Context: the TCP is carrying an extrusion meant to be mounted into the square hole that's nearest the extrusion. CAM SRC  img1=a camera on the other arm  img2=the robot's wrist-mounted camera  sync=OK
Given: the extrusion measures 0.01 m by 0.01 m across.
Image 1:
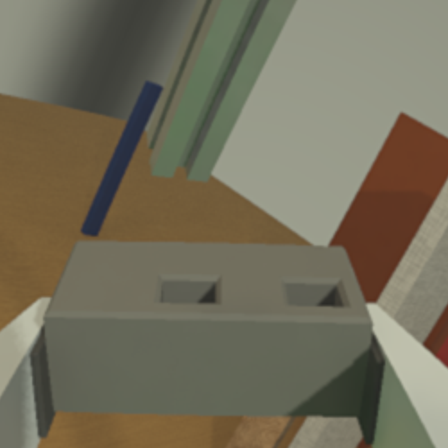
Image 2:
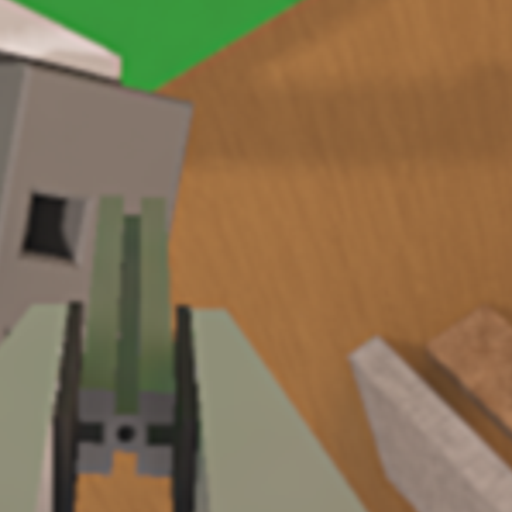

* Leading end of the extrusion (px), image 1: [176, 157]
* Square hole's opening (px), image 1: [188, 288]
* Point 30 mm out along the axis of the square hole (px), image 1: [190, 134]
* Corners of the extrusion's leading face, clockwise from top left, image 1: [146, 133], [200, 141], [207, 182], [151, 175]
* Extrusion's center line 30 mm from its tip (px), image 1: [234, 22]
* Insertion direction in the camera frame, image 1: [-0.02, 0.86, 0.51]
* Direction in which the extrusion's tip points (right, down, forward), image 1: [-0.32, 0.49, 0.81]
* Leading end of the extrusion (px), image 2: [131, 227]
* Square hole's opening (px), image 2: [56, 227]
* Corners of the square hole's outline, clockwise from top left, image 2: [34, 191], [88, 201], [77, 262], [23, 253]
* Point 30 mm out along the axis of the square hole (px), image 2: [147, 246]
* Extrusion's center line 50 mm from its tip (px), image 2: [127, 357]
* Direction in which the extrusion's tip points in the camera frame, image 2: [0.01, -0.41, 0.91]
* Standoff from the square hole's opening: 26 mm
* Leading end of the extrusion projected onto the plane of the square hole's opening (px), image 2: [54, 213]
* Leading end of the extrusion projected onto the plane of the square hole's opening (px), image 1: [176, 290]

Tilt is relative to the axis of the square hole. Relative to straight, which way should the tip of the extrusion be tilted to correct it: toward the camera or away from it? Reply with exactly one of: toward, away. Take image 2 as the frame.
toward

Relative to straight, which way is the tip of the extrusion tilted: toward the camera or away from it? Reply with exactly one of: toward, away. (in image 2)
away

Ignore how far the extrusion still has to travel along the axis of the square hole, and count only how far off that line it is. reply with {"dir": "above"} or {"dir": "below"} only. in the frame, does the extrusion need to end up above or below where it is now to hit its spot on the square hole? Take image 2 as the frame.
{"dir": "below"}

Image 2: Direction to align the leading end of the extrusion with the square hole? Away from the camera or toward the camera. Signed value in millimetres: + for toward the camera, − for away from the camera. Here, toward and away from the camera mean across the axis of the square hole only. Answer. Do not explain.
-1

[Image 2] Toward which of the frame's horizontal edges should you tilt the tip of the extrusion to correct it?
Toward the bottom edge

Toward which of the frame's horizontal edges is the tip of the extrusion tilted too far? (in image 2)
Toward the top edge
